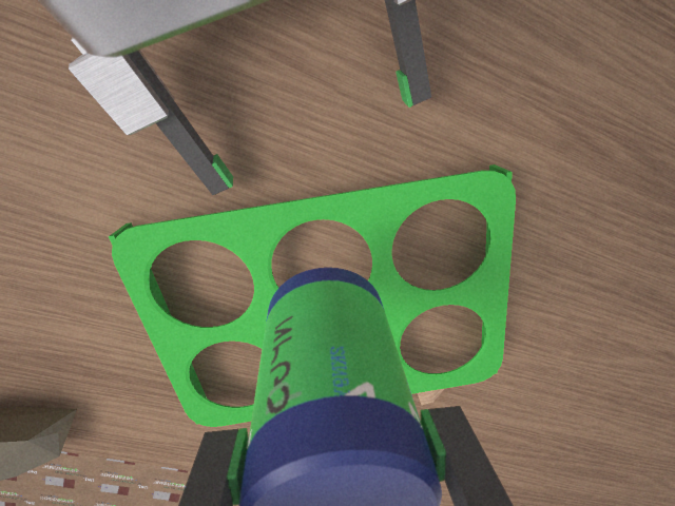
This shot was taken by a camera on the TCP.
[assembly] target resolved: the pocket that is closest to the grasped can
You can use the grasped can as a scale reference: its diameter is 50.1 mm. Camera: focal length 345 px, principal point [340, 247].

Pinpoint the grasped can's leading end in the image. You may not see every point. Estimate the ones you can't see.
[325, 313]

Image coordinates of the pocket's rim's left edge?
[271, 271]

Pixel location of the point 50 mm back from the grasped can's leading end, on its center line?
[334, 414]

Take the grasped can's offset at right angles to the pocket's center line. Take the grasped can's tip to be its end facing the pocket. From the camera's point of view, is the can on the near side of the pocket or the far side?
The near side.

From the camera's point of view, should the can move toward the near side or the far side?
Toward the far side.

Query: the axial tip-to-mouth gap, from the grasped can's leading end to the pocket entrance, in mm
48.8 mm

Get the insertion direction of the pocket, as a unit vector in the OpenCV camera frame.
[-0.08, -0.42, 0.90]

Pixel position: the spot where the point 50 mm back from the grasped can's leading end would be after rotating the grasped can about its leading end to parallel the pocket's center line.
[332, 408]

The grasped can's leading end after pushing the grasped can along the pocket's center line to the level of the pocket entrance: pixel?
[322, 262]

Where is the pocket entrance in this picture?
[322, 268]

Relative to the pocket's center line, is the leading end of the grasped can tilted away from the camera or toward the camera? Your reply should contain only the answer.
toward

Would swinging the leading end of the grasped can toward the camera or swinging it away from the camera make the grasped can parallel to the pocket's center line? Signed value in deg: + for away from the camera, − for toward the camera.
3

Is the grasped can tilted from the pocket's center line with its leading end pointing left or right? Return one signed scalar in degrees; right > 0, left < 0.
0
